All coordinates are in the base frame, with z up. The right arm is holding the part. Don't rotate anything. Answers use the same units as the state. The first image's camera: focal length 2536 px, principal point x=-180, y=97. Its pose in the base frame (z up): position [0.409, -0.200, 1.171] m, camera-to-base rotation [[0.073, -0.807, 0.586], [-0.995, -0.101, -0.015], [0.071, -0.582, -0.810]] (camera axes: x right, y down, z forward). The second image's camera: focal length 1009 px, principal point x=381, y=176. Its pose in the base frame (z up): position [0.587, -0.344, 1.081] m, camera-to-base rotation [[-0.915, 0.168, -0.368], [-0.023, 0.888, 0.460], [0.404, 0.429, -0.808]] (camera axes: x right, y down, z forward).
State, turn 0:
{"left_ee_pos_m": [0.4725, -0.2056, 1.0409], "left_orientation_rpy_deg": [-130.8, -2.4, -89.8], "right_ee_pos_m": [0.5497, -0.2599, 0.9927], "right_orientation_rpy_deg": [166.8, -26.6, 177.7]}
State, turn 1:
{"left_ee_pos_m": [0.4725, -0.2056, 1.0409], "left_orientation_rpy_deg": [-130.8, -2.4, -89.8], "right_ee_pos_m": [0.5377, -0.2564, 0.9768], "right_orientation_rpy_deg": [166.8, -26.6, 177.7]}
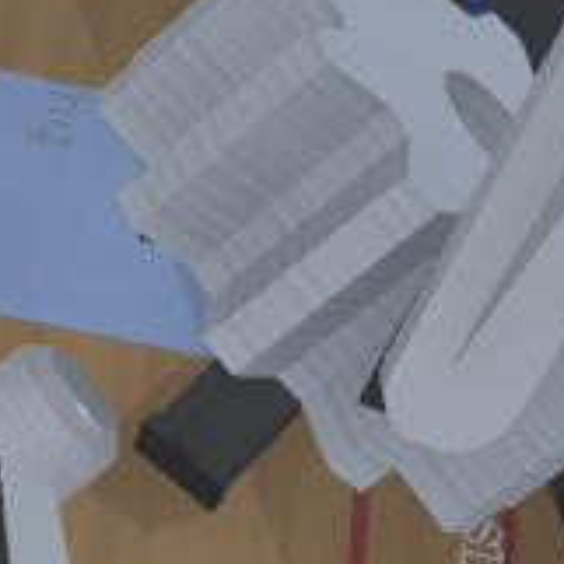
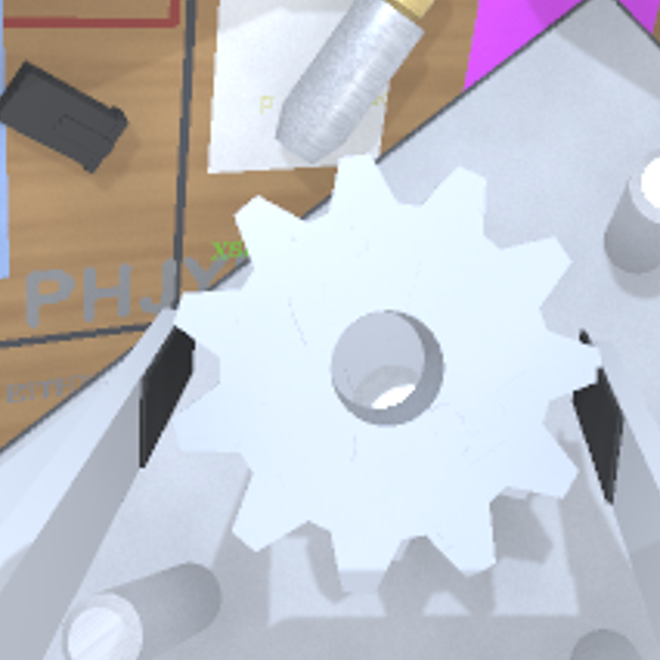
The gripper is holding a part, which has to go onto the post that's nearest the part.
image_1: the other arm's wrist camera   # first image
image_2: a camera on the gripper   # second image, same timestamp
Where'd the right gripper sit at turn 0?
[0.5497, -0.2599, 0.9927]
